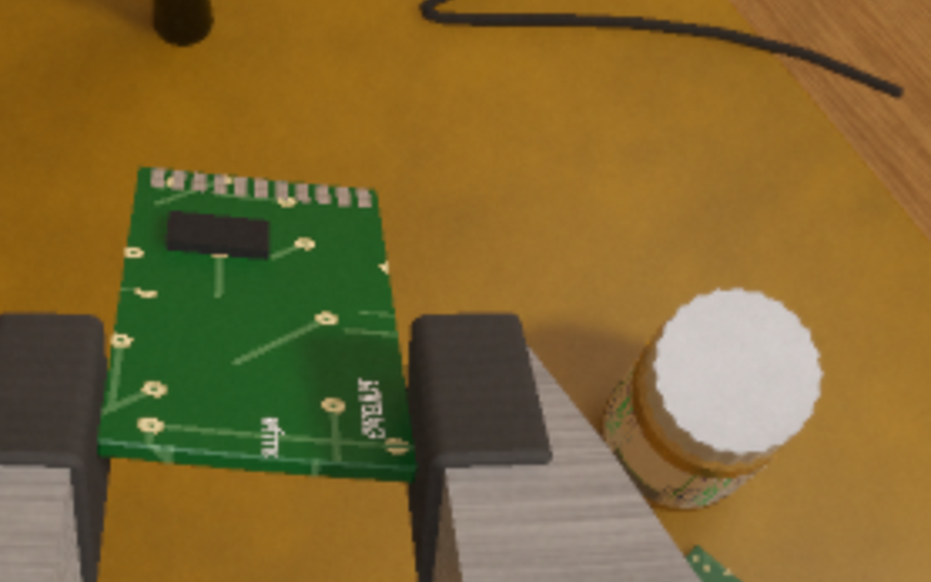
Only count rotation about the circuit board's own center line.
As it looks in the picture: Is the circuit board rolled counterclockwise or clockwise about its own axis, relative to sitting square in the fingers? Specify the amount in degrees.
7 degrees clockwise
